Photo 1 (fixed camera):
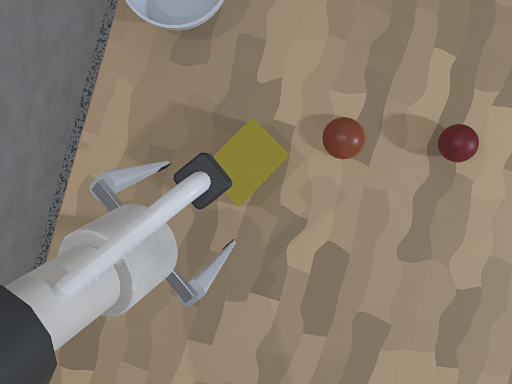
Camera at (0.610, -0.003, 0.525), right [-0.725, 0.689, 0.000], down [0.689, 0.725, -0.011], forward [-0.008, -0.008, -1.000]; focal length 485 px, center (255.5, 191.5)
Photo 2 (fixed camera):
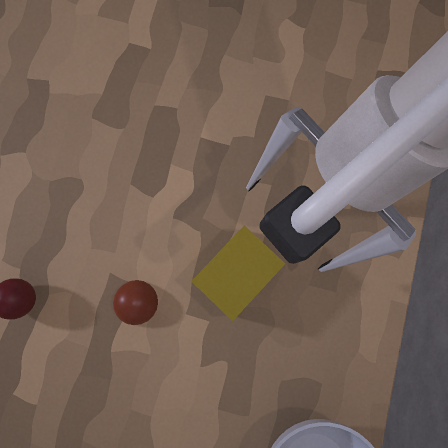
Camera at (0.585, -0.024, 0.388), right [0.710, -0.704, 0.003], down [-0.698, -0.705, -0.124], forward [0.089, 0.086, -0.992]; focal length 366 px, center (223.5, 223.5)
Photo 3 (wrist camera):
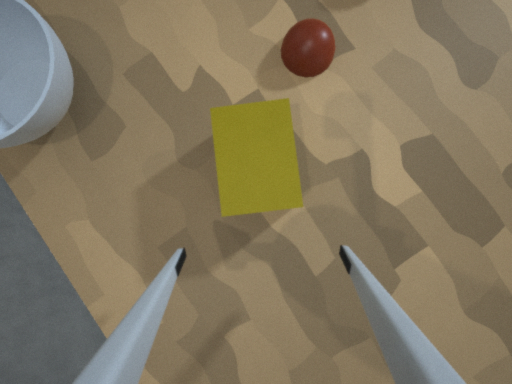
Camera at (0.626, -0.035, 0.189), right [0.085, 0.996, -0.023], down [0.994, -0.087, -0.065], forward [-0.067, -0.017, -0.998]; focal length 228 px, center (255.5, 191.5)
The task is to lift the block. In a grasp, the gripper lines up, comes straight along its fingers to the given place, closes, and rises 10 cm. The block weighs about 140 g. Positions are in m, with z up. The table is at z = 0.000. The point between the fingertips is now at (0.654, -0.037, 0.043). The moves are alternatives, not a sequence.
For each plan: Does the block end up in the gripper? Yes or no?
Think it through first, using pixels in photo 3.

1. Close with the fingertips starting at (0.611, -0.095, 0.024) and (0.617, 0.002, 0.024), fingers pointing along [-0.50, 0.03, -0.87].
Open fingertips: (178, 192) and (311, 190)
Their height above the table: 0.024 m
Way in: clear.
The fingers overlap it by 0.022 m from their tips.
Width at the pads: 0.053 m
Once gripped, the pads press on it head-on.
Weight: about 140 g
Center of mass: (256, 162)
The pads can hold that.
Answer: Yes

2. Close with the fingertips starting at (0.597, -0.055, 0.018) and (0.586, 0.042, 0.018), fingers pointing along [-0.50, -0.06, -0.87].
Open fingertips: (232, 170) and (358, 144)
Their height above the table: 0.018 m
Way in: a finger hits the block at (232, 190).
Answer: No

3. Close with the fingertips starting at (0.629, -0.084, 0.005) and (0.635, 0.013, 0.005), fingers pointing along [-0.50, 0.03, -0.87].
Open fingertips: (201, 214) and (322, 212)
Their height above the table: 0.005 m
Way in: clear.
The fingers overlap it by 0.007 m from their tips.
They meet a corner or a slope.
That's too steep for friction to hold.
Answer: No

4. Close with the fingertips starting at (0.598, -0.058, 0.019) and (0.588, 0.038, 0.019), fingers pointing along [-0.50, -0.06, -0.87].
Open fingertips: (227, 172) and (354, 146)
Their height above the table: 0.019 m
Way in: a finger hits the block at (227, 191).
Answer: No

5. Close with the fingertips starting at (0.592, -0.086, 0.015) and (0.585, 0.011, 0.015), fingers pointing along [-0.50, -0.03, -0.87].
Open fingertips: (192, 168) and (316, 148)
Their height above the table: 0.015 m
Way in: clear.
The fingers overlap it by 0.033 m from their tips.
Width at the pads: 0.053 m
Once gripped, the pads press on it head-on.
Weight: about 140 g
Center of mass: (256, 162)
The pads can hold that.
Answer: Yes
